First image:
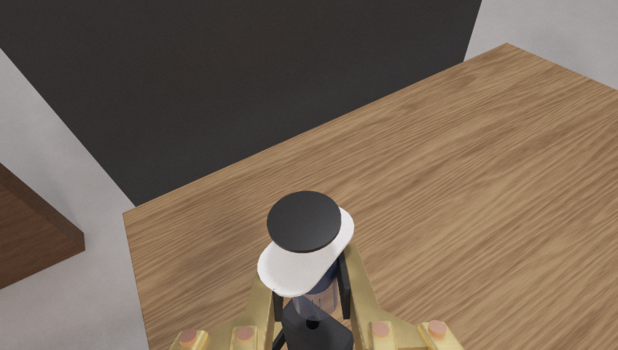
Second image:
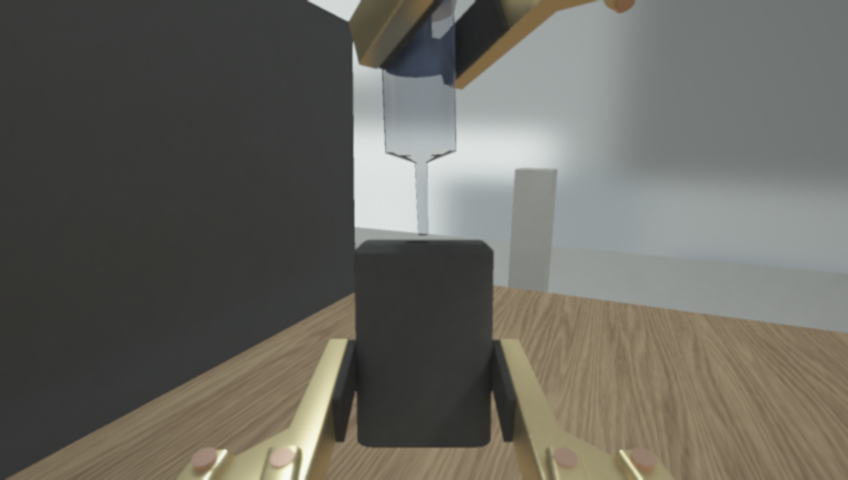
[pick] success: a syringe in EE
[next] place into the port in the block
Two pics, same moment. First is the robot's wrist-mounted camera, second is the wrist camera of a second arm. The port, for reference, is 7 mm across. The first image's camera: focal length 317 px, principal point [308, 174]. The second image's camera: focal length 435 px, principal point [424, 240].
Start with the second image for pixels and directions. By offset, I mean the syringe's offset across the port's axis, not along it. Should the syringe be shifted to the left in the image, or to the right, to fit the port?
It should be shifted to the left.
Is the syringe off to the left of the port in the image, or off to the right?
It's off to the right.
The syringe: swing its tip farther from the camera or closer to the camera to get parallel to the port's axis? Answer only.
Closer
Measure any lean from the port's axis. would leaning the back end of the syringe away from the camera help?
yes
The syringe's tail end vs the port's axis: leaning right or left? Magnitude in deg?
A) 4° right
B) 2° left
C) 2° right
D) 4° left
B
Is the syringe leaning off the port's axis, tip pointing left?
No
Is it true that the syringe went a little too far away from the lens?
Yes
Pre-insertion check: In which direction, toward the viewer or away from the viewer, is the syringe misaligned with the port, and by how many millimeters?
Away from the viewer, 2.9 mm
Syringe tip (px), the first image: [318, 318]
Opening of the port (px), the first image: [312, 322]
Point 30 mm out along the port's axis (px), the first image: [310, 295]
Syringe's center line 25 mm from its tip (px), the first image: [315, 296]
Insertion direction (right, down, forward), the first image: [0.04, 0.72, 0.69]
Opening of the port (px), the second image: [417, 241]
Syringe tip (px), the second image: [423, 234]
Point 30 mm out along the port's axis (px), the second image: [416, 136]
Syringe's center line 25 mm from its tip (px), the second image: [420, 149]
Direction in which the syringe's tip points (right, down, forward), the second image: [0.03, 0.99, 0.13]
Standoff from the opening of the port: 1.8 mm
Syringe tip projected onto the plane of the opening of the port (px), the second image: [423, 240]
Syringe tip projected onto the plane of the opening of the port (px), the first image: [318, 320]
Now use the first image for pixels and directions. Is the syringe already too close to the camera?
No
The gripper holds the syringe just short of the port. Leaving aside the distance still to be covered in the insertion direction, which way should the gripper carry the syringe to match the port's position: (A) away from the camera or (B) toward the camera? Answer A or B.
B
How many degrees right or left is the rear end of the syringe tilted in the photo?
2° left.
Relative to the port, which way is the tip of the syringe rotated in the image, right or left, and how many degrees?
Right, 2 degrees
